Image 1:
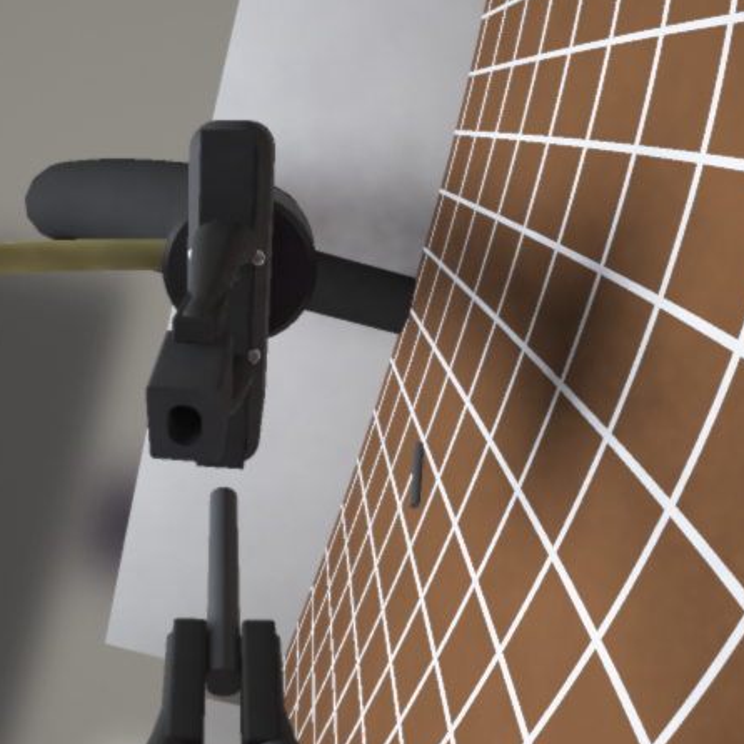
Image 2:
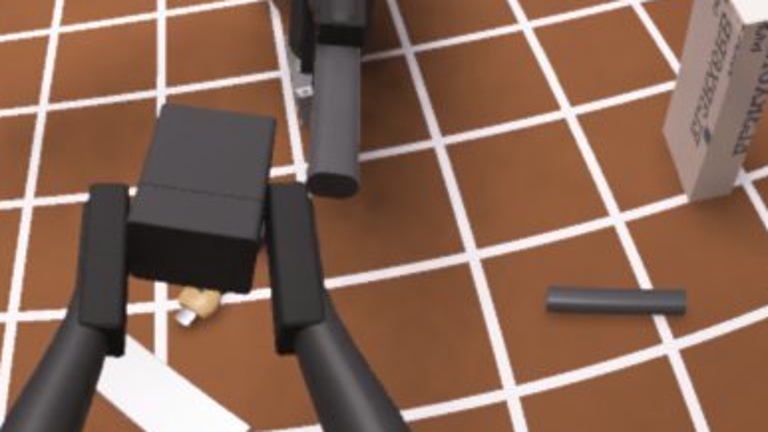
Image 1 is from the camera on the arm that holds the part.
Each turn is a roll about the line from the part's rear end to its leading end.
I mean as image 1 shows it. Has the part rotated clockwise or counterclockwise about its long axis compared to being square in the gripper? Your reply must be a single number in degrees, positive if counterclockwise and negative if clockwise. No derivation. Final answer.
+3
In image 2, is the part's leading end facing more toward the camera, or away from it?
toward
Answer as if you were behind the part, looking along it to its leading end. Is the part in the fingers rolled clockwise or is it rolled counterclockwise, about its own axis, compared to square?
counterclockwise
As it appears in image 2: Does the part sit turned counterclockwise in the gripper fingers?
no
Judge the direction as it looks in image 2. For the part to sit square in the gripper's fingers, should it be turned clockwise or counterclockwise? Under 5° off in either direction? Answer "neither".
neither
